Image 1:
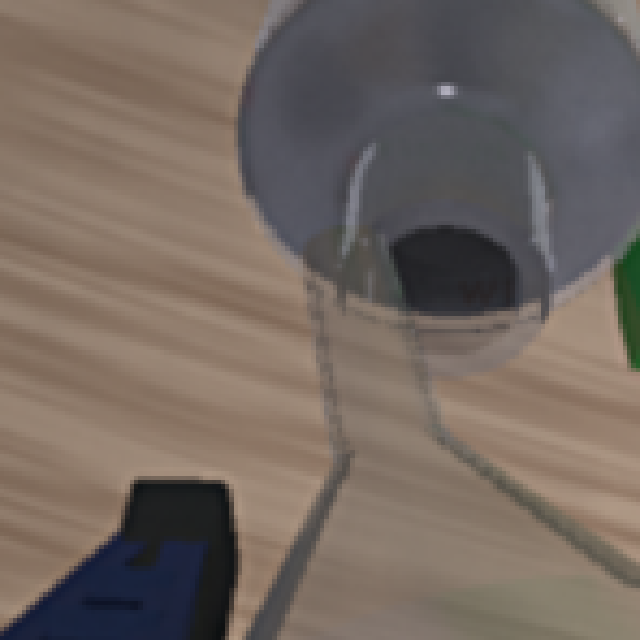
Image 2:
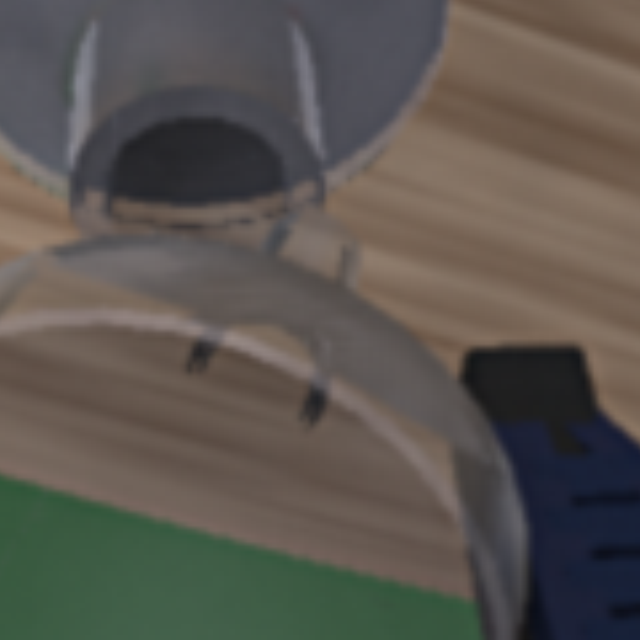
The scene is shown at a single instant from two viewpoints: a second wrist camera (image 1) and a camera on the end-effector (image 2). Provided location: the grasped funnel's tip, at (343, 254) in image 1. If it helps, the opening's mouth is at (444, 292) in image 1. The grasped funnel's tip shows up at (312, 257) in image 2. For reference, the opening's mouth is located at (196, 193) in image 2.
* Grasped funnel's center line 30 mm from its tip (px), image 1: (414, 537)
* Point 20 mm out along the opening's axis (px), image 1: (440, 429)
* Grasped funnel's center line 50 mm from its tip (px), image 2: (159, 595)
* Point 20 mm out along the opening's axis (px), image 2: (201, 367)
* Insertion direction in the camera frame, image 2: [0.00, -0.48, 0.88]
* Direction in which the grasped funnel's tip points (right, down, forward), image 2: [0.24, -0.21, 0.95]
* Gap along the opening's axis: 1.6 mm
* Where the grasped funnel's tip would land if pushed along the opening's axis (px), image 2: (310, 245)
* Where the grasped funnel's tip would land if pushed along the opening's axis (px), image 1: (344, 245)

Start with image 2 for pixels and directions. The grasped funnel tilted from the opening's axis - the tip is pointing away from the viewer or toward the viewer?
Away

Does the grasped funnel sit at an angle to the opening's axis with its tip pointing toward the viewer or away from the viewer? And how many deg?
Away, 17°

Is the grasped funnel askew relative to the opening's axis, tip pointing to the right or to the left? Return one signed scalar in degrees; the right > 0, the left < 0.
+12

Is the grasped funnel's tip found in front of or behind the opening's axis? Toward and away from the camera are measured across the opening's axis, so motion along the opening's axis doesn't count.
Behind
